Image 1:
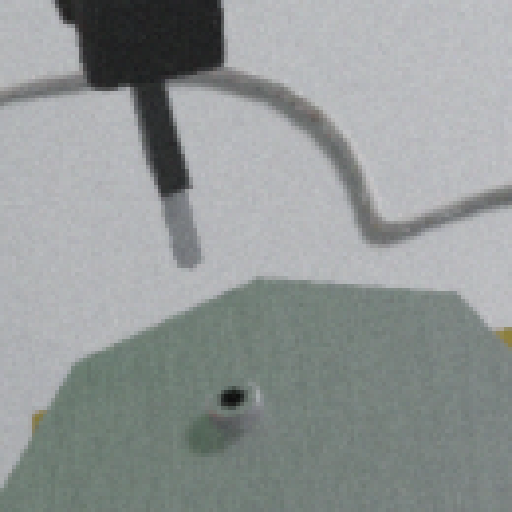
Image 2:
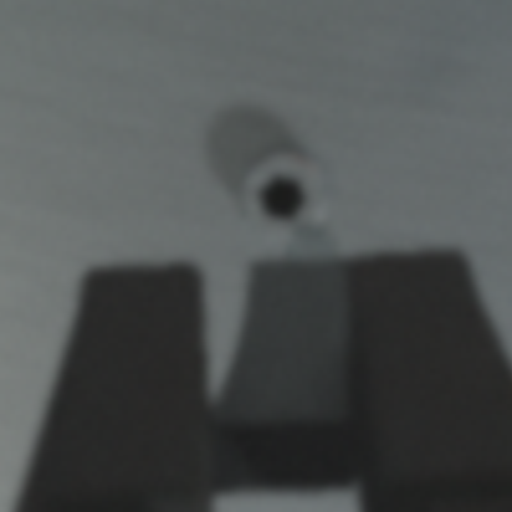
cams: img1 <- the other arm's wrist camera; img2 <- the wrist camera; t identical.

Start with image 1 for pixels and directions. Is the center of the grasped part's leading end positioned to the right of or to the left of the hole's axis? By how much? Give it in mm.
0.6 mm left
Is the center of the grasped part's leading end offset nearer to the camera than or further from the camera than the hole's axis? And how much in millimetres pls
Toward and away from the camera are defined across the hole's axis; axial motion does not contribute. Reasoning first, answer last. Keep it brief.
Tip at [188, 260], hole at [232, 397]
Gap along the axis ≈ 24.8 mm
Pushed straight in, it lands at [225, 388]
Its miss has a component of 11.4 px further from the camera
Scale that way ≈ 4.55 px/mm
Offset = 11.4 / 4.55 = 2.5 mm
Answer: 2.5 mm further
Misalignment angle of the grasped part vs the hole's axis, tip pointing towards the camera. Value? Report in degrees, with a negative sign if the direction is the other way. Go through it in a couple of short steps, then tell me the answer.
If it were straight, the grasped part would be seen about 52° from end-on
It's seen about 50° from end-on
Its rear end leans 52 - 50 = 2° nearer to the camera, so its tip points further from the camera
Answer: -2
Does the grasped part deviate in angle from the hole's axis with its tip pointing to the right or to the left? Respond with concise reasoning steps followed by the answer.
Tip at [188, 260]
20 mm back along its center line: [161, 145]
If it were straight, that would be at [155, 142]
The difference has a component of 5.7 px to the right
At about 7.7 px/mm, that's 5.7 / 7.7 = 0.7 mm
Its rear end leans asin(0.7 / 20) = 2° that way, so its tip points to the left
Answer: left
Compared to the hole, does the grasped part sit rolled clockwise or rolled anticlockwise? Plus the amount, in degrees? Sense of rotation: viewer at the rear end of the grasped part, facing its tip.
Can't tell exactly from this view: probably between 1 degree anticlockwise and 28 degrees anticlockwise. A closer look or another angle would help.
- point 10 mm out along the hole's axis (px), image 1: [218, 348]
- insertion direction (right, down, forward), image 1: [0.24, 0.66, 0.71]
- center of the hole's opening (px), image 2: [282, 198]
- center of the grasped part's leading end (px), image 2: [312, 242]
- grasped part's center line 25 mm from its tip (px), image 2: [300, 320]
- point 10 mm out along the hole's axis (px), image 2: [282, 216]
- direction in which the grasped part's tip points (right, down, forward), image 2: [0.07, -0.07, 1.00]
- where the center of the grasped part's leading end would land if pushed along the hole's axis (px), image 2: [309, 192]
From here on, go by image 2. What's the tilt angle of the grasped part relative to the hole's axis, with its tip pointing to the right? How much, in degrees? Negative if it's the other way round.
3
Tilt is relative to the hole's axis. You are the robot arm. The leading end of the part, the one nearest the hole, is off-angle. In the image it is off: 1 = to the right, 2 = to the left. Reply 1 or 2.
1
